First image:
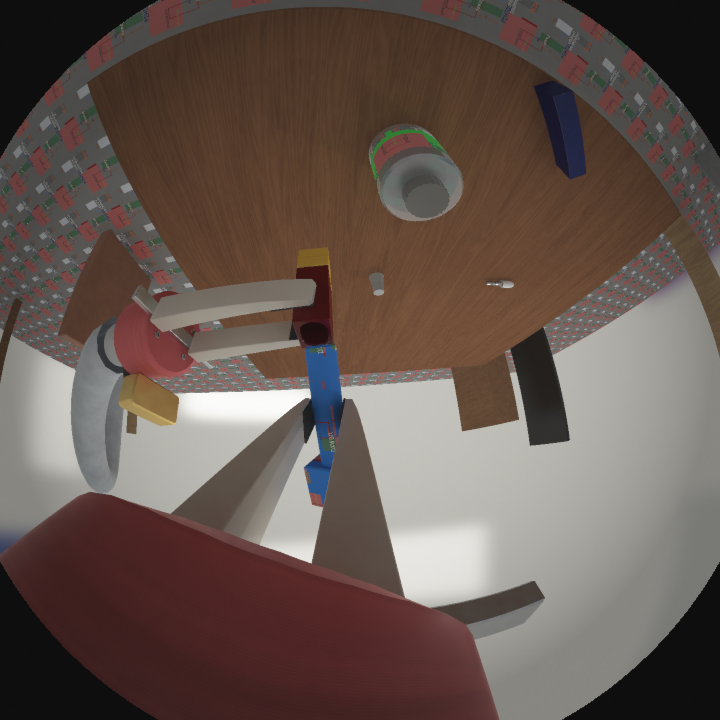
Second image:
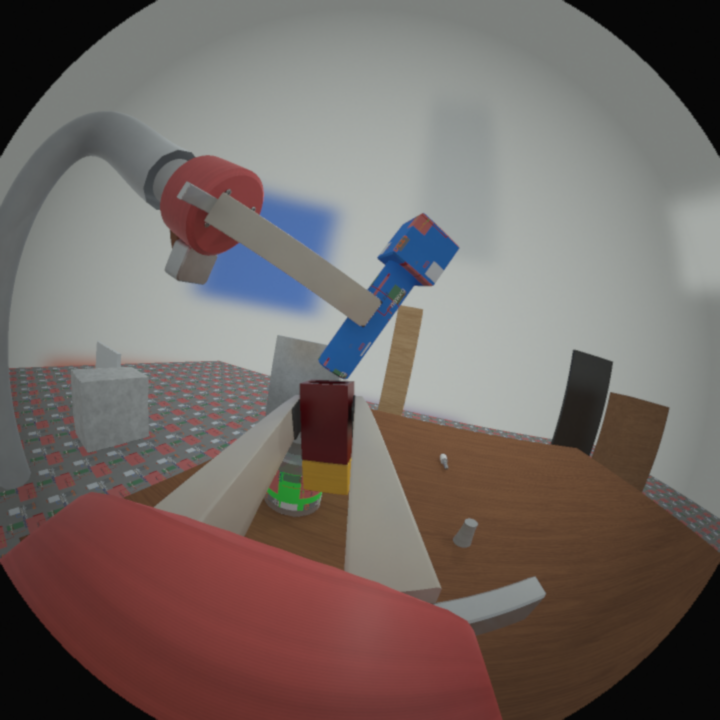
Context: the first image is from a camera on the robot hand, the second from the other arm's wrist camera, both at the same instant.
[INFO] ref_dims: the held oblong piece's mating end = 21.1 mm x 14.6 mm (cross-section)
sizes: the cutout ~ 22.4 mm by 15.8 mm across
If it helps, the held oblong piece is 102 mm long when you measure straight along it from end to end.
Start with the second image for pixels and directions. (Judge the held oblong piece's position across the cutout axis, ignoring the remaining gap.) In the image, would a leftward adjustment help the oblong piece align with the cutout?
Yes
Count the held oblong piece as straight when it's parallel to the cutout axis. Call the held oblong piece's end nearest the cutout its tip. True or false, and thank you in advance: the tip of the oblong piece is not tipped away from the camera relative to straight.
False
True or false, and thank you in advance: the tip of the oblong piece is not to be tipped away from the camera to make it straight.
True
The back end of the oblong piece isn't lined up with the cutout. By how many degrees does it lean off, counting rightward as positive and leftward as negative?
+33.8°
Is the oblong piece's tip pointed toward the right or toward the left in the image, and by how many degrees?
Toward the left, 33.8°
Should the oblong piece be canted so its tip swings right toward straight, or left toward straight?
Right
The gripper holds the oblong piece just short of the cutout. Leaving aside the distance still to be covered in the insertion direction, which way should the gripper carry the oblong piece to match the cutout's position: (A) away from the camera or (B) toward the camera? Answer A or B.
B
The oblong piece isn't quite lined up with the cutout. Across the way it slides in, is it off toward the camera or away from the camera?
away
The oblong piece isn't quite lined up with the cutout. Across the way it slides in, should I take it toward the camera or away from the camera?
toward
